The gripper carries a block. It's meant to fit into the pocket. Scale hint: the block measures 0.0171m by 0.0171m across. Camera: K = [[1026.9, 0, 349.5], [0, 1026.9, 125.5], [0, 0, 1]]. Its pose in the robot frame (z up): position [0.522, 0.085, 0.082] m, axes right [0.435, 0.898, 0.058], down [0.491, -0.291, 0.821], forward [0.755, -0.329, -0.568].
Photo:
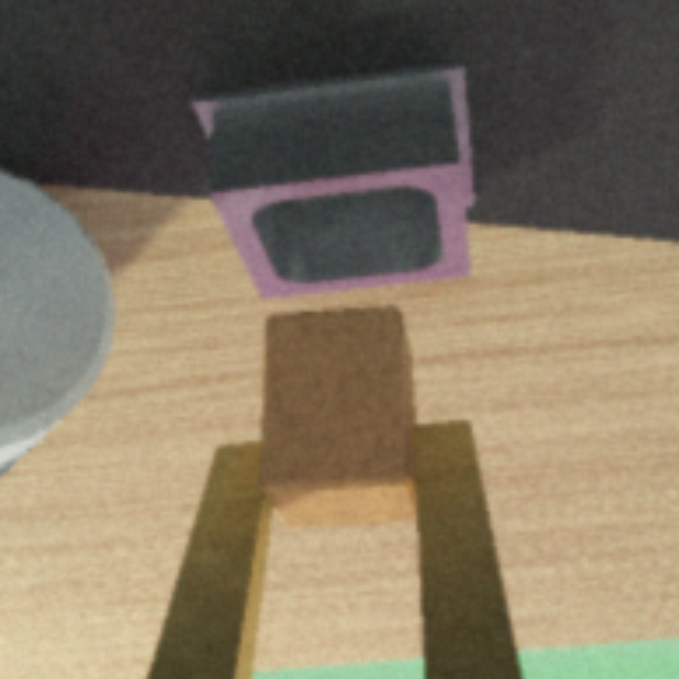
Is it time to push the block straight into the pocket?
Yes. It's lined up and straight, so guide it straight in.

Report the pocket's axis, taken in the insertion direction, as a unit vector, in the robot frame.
[0.00, 0.00, -1.00]

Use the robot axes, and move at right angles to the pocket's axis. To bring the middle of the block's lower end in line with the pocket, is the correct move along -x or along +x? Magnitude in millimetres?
+x, 2.3 mm

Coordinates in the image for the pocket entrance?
(351, 238)

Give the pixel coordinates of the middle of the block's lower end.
(341, 335)

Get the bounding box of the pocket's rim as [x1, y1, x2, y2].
[243, 181, 446, 286]

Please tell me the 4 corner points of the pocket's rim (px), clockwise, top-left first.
(243, 204), (434, 181), (446, 267), (280, 286)

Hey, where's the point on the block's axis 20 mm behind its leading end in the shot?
(344, 494)

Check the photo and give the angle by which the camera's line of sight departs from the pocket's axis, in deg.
62°

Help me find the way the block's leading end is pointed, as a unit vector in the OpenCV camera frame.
[-0.02, -0.82, 0.57]

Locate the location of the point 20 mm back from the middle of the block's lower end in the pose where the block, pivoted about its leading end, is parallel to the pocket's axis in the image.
(350, 494)

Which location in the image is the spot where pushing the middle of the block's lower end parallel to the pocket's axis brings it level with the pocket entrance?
(335, 234)

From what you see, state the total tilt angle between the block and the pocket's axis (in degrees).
2°
